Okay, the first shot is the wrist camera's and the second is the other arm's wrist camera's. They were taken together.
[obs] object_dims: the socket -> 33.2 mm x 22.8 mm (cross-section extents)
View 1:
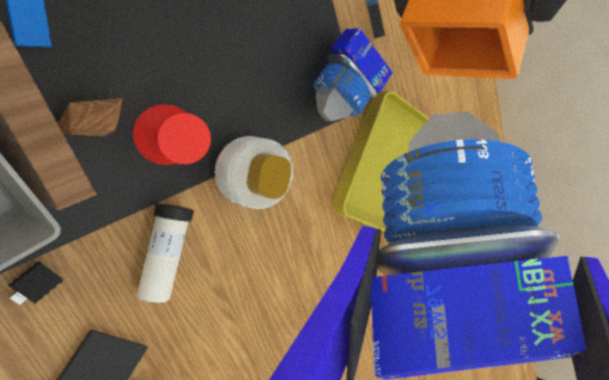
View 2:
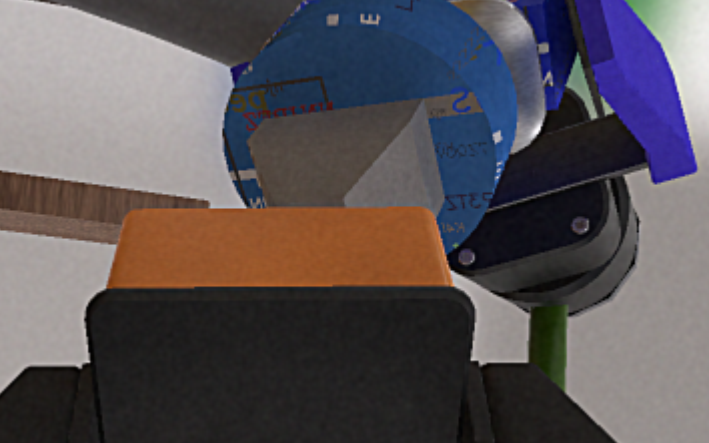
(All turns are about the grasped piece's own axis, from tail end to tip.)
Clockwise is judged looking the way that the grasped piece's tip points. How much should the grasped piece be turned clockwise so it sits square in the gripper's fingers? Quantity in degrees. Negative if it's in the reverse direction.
7
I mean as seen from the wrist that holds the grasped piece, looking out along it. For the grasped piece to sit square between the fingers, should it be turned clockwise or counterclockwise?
Clockwise
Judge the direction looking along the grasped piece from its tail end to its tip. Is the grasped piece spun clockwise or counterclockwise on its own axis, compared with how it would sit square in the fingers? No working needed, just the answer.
Counterclockwise
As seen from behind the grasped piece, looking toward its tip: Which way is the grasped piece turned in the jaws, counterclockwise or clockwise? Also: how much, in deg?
7° counterclockwise
